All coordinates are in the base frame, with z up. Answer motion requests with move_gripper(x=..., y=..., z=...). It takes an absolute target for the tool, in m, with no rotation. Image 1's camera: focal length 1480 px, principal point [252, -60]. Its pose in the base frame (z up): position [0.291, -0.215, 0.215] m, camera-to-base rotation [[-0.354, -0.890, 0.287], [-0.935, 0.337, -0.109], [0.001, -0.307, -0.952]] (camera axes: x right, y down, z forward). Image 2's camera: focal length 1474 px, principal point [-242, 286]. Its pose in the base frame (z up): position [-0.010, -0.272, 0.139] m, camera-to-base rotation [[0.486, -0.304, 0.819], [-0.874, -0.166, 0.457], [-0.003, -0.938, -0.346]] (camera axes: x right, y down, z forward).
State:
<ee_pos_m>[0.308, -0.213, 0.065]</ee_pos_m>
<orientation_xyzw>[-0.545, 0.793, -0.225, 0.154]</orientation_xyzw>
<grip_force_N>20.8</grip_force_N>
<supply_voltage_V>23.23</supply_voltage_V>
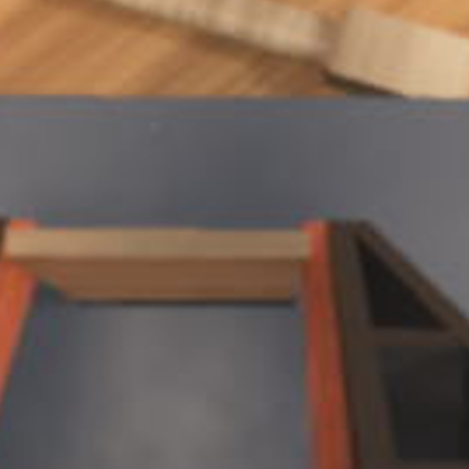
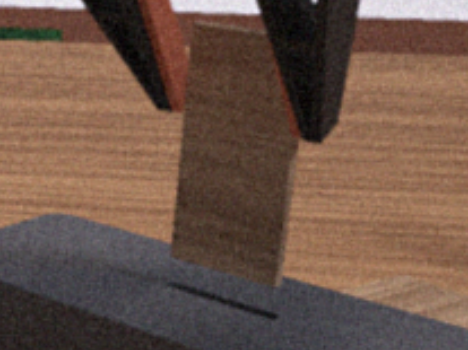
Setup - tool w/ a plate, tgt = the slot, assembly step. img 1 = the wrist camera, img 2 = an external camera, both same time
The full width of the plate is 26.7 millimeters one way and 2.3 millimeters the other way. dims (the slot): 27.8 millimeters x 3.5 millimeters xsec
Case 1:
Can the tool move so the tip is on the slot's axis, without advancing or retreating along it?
move_gripper(x=0.308, y=-0.213, z=0.065)
